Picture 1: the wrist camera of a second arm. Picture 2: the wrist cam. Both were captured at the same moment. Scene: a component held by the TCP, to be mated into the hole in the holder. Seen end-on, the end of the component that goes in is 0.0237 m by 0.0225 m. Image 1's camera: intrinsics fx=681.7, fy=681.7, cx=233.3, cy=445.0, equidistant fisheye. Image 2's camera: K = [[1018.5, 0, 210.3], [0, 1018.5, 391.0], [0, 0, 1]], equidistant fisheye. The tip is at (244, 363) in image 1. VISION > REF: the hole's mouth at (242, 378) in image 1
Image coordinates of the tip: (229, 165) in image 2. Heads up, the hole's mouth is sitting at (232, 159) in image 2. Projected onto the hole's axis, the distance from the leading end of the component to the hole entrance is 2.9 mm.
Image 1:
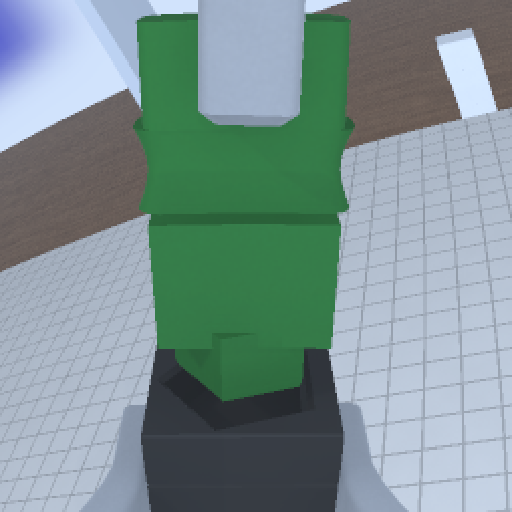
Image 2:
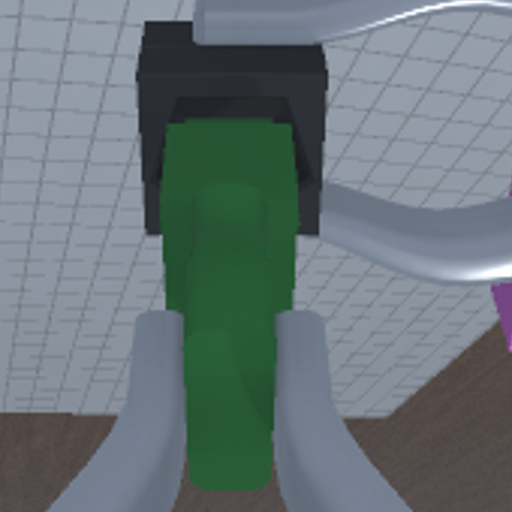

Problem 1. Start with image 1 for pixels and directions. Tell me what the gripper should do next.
It's lined up and straight, so push it straight in.
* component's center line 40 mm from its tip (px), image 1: (243, 151)
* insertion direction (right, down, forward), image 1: [0.01, 0.75, 0.66]
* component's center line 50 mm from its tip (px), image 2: (229, 357)
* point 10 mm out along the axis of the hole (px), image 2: (232, 189)
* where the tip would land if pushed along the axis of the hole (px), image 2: (229, 157)
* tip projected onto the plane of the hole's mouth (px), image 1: (244, 376)
